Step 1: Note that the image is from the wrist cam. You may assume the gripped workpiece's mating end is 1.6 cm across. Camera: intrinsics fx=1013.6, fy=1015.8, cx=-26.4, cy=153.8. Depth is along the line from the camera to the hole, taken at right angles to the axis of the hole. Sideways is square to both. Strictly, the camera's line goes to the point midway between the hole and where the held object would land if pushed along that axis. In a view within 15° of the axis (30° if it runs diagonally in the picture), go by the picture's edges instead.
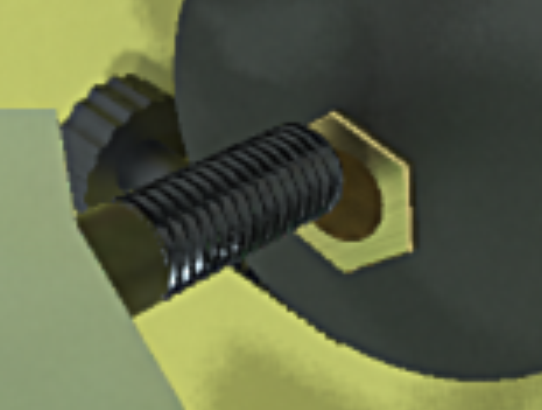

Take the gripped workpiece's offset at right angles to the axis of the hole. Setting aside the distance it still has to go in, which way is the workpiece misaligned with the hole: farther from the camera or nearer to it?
Nearer
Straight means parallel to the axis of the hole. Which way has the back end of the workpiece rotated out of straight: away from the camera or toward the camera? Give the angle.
Toward the camera, 2°
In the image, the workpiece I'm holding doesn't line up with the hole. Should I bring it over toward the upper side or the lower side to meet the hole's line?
lower
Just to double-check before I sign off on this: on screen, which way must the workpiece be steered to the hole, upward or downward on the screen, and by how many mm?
Downward, 6.4 mm
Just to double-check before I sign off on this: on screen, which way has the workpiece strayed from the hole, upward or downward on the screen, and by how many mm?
Upward, 6.4 mm
